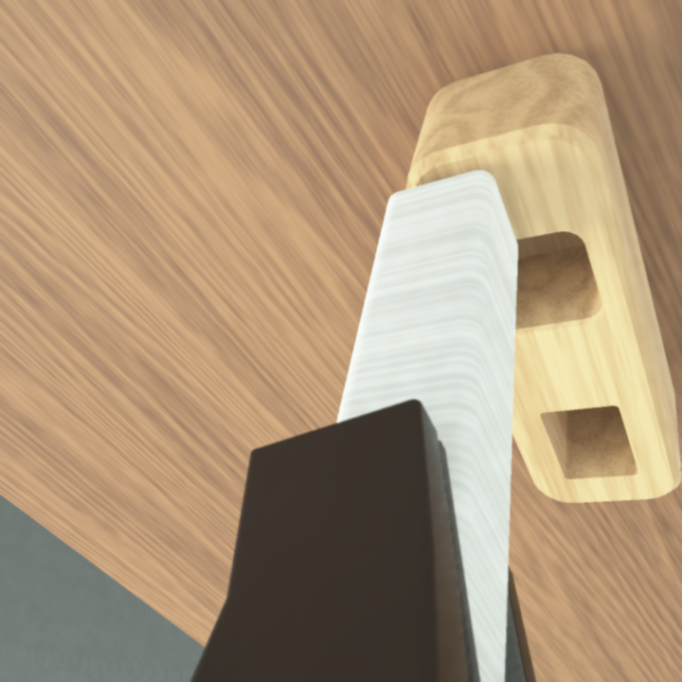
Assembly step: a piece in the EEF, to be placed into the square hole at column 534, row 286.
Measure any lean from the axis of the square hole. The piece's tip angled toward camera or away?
away
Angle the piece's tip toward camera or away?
toward
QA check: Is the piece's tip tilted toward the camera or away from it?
The tip is tilted 2° away from the camera.
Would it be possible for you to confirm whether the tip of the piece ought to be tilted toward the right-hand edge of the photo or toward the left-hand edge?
It ought to be tilted toward the right-hand edge.
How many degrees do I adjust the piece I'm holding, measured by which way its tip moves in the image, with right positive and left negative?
3°
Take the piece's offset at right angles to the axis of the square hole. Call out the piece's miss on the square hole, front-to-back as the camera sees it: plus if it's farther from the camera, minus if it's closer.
-14.1 mm
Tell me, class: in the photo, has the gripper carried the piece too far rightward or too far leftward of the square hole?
It has carried it too far leftward.
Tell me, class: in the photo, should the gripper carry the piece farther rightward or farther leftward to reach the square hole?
It should carry it farther rightward.
